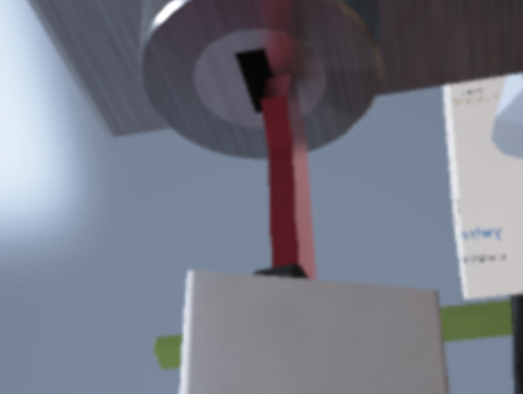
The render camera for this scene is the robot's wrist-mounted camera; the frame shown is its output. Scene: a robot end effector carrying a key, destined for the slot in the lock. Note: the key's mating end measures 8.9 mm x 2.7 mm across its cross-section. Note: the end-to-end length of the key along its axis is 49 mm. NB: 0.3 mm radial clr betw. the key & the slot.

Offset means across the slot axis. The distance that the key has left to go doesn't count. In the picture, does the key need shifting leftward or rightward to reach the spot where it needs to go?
It needs shifting leftward.

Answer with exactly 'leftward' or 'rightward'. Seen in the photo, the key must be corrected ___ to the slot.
leftward

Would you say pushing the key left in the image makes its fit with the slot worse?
No

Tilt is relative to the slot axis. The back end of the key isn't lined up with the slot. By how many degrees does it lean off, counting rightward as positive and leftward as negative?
+3°
